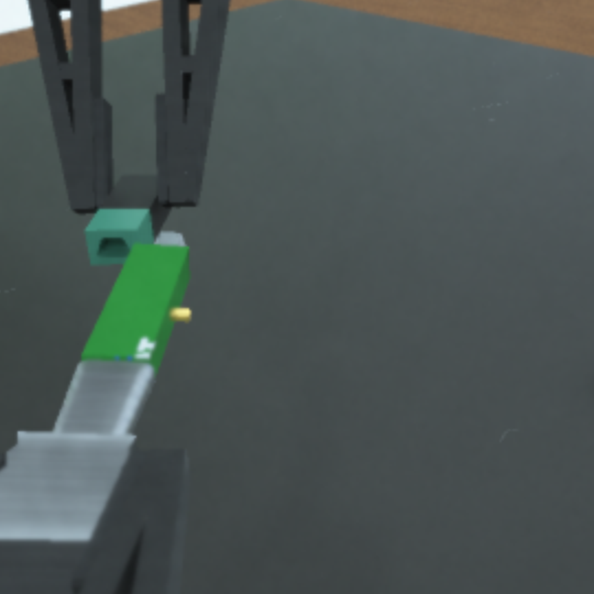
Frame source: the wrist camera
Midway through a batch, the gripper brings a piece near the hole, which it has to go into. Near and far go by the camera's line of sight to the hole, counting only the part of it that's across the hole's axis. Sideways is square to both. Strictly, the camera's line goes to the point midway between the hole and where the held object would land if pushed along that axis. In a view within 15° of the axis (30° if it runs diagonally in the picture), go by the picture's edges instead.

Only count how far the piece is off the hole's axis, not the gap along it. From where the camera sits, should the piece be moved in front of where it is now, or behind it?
behind
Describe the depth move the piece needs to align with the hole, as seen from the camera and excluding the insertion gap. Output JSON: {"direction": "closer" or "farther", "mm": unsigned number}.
{"direction": "farther", "mm": 6.3}
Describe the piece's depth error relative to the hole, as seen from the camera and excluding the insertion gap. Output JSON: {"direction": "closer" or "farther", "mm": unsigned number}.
{"direction": "closer", "mm": 6.3}
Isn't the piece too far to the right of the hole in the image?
Yes
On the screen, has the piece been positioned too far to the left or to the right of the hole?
It has been positioned too far to the right.
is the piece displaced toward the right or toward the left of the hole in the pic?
toward the right
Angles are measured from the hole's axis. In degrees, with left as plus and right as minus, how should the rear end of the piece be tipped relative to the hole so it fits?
+2°
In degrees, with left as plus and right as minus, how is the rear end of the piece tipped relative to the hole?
-2°
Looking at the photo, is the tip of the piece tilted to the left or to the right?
To the left.
